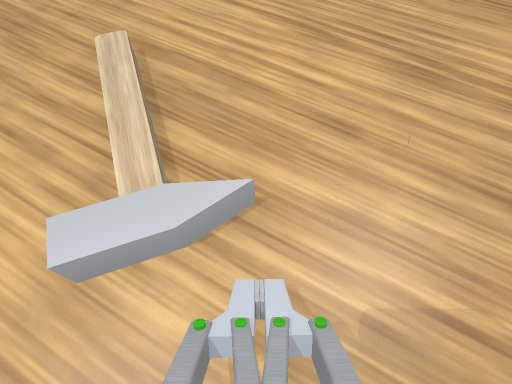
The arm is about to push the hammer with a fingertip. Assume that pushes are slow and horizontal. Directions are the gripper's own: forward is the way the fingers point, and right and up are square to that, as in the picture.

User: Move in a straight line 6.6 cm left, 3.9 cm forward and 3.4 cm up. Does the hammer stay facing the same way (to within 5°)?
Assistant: No.

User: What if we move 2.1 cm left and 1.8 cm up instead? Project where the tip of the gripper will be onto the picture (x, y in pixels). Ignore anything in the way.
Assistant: (211, 255)

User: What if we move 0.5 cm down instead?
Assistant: (259, 296)
